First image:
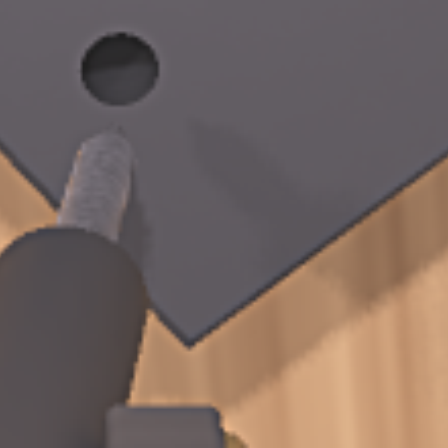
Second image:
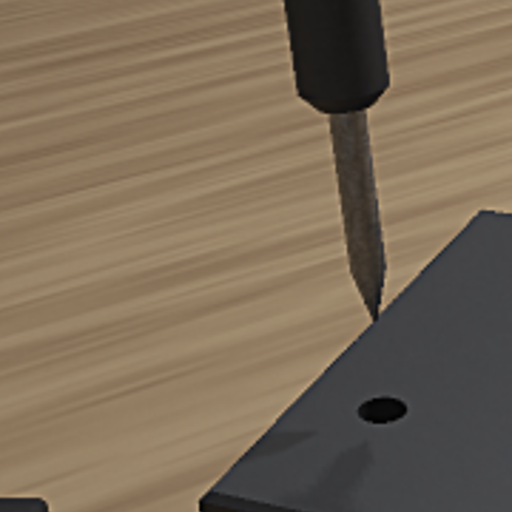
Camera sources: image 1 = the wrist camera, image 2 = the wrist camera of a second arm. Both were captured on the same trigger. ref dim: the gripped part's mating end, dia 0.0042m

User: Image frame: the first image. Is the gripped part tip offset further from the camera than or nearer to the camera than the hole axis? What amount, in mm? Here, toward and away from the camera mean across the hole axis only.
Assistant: 0 mm
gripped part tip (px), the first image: [116, 128]
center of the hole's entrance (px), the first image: [119, 69]
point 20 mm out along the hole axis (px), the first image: [133, 178]
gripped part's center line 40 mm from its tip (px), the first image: [37, 400]
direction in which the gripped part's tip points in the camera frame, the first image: [0.16, -0.42, 0.89]
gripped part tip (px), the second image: [375, 320]
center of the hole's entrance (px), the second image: [382, 410]
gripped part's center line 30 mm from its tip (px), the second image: [340, 64]
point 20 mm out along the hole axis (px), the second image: [371, 260]
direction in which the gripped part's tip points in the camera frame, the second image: [0.09, 0.92, 0.38]
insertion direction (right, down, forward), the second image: [0.01, 0.86, 0.51]
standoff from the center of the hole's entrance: 12 mm
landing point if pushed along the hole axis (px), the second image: [381, 406]
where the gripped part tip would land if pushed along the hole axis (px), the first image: [109, 67]
